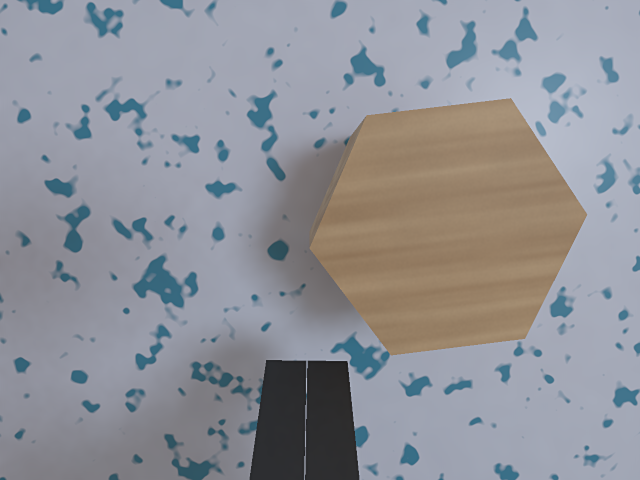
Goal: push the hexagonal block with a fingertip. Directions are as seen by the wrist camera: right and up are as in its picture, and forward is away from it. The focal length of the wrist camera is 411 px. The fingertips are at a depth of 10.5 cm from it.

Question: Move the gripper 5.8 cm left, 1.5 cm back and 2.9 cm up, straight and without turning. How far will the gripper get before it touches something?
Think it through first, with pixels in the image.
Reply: Path of the gripper's tip: (306, 386) to (40, 279)
Height above the table: 3.4 cm to 4.4 cm
Nothing is in the way.
Answer: All the way

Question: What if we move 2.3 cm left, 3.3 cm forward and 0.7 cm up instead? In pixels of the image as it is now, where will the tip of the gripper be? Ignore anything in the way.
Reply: (241, 330)

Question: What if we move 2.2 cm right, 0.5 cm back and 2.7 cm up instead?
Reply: (396, 284)

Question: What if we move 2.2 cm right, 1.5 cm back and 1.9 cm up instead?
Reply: (406, 326)
